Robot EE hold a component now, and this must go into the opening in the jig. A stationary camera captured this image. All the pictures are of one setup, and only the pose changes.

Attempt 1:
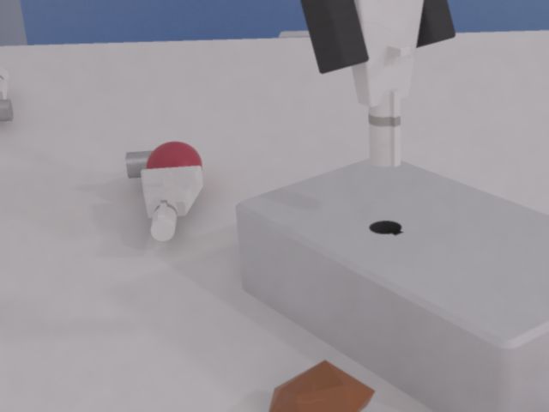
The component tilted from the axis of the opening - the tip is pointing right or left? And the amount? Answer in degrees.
0 degrees
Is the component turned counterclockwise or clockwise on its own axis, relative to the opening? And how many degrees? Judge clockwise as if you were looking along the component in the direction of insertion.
0 degrees
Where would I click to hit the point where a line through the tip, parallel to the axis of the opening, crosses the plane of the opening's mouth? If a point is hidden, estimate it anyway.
[385, 227]
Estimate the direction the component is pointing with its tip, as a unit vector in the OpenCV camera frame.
[0.06, 0.92, 0.40]

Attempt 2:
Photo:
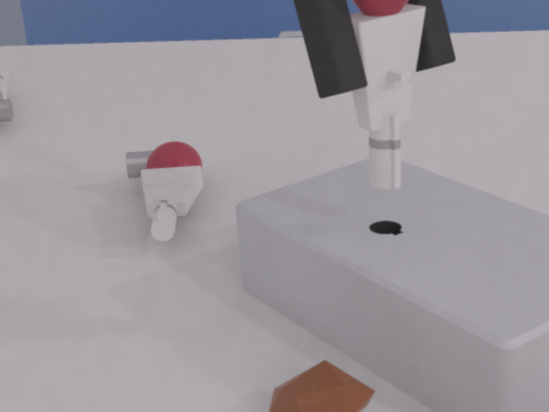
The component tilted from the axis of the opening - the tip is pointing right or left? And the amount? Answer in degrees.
0 degrees
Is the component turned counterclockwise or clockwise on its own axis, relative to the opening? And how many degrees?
0 degrees
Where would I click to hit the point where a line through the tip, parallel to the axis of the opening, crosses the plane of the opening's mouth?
[385, 227]
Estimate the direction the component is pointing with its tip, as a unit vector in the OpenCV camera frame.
[0.06, 0.92, 0.40]

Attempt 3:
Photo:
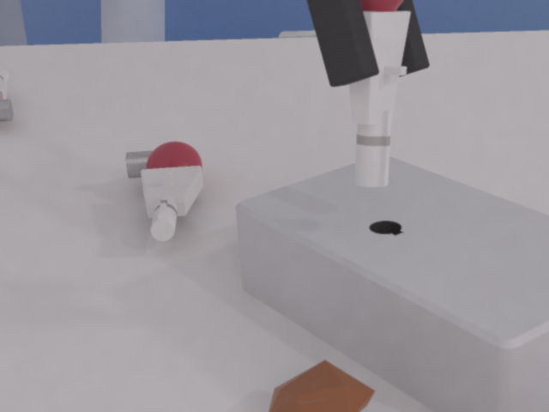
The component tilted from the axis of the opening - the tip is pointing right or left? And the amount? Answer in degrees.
left, 4 degrees
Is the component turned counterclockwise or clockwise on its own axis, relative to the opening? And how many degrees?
counterclockwise, 21 degrees
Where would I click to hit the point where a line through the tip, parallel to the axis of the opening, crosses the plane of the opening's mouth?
[369, 223]
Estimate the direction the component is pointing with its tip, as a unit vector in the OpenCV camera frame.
[-0.03, 0.97, 0.23]

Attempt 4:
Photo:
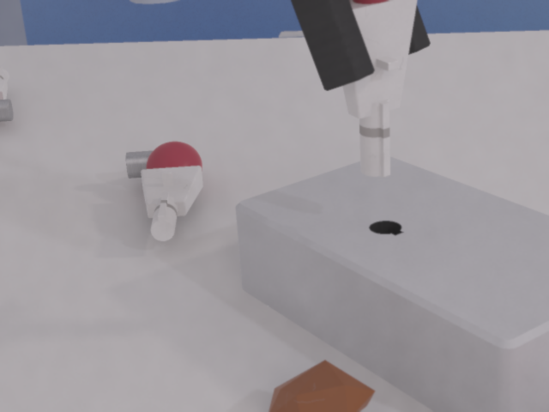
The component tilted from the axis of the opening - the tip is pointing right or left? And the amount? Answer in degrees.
0 degrees
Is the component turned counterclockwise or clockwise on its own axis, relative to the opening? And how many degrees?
clockwise, 5 degrees
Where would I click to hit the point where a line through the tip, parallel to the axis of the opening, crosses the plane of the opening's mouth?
[376, 227]
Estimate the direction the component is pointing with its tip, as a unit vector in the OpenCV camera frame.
[0.06, 0.90, 0.44]

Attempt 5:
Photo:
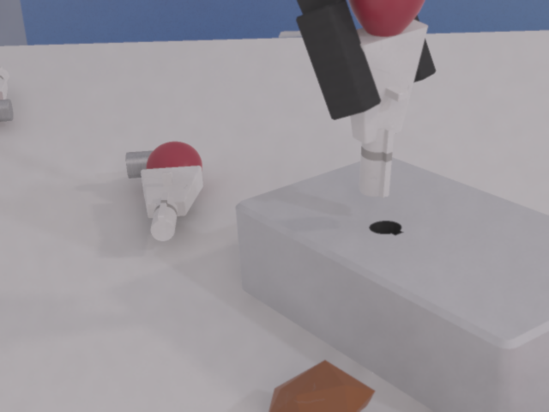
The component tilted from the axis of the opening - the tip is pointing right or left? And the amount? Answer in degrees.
left, 5 degrees
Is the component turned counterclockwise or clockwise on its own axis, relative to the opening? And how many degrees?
counterclockwise, 1 degree
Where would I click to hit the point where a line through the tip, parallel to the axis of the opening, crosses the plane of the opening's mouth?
[373, 220]
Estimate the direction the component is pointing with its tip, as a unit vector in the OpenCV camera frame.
[-0.01, 0.85, 0.52]

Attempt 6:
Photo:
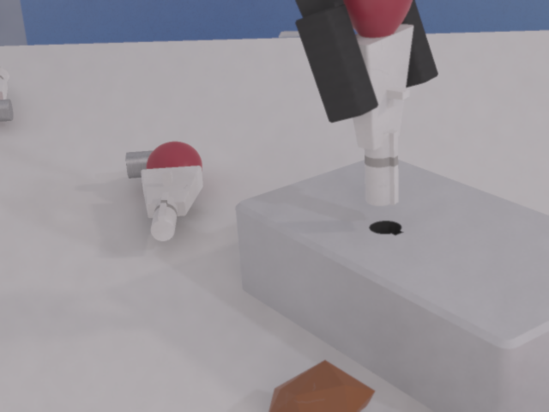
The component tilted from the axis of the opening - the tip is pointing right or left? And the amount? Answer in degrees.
0 degrees
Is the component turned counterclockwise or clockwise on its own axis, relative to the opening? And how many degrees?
counterclockwise, 17 degrees
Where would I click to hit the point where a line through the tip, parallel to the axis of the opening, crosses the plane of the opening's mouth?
[380, 224]
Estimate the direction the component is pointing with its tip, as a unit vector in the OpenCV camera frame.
[0.06, 0.92, 0.40]

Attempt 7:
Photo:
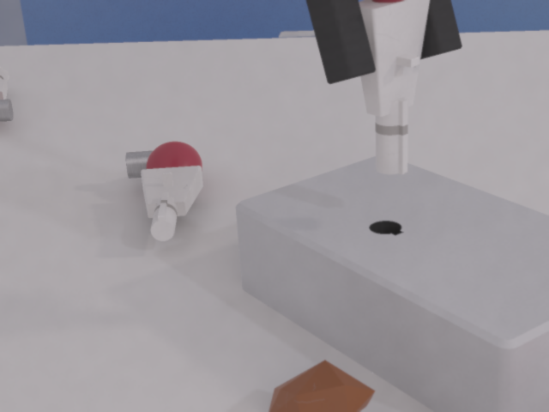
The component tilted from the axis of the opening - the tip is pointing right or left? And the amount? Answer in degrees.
left, 1 degree
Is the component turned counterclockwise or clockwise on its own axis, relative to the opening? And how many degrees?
counterclockwise, 7 degrees
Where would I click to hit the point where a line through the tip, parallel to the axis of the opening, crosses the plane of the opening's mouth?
[391, 220]
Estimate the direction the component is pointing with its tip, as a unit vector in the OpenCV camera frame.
[0.05, 0.92, 0.40]

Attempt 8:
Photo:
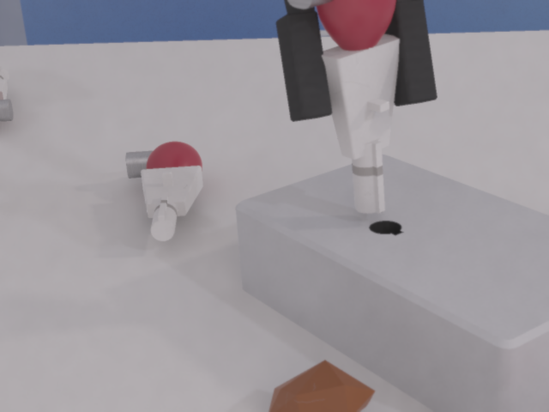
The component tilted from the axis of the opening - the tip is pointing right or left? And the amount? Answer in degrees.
right, 2 degrees
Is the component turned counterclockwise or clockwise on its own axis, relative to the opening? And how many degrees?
counterclockwise, 2 degrees
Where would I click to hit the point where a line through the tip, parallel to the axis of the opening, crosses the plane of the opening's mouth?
[369, 220]
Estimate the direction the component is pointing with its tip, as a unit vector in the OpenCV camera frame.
[0.10, 0.90, 0.42]
